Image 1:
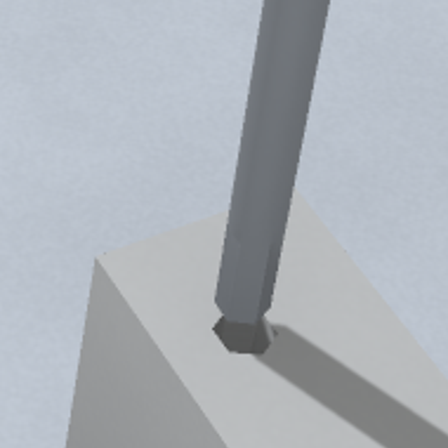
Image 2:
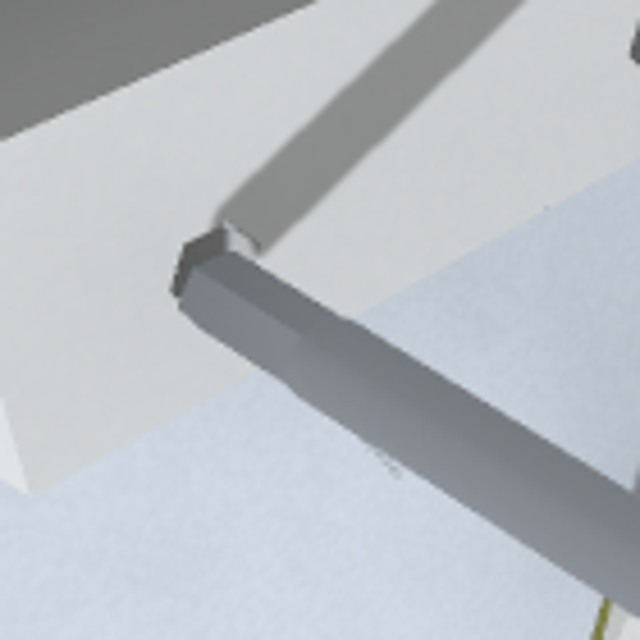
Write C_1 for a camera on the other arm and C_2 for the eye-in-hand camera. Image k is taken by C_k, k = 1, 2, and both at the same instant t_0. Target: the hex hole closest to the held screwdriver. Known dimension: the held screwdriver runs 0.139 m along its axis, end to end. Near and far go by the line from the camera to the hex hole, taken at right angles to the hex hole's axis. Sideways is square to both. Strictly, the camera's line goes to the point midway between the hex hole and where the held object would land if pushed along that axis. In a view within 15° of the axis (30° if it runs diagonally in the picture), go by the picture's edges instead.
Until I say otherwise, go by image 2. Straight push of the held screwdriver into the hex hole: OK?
Not yet. Tilt the held screwdriver's tail end 3° toward the top of the picture, pivoting on its tip. Roll it 4° counterclockwise, as seen from its tail end. Shift the held screwdriver 0.09 cm toward the top of the picture and 0.09 cm to the far side. Then push it straight in.
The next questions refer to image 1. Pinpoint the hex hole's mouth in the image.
(245, 331)
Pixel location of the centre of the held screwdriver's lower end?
(241, 306)
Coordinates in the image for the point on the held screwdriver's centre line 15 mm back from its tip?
(264, 181)
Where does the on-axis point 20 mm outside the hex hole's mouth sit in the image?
(286, 168)
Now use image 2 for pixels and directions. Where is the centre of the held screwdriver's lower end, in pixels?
(214, 288)
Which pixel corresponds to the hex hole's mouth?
(215, 268)
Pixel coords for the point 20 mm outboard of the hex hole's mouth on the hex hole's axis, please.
(457, 398)
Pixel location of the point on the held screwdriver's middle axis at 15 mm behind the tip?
(386, 397)
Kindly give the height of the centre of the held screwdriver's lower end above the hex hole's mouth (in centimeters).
0.18
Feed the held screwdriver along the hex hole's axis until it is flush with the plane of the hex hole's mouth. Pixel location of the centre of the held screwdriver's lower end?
(194, 277)
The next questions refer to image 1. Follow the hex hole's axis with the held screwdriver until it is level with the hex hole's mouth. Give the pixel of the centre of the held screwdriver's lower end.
(238, 320)
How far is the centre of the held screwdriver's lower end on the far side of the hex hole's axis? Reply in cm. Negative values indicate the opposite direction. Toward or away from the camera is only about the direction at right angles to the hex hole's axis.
+0.10
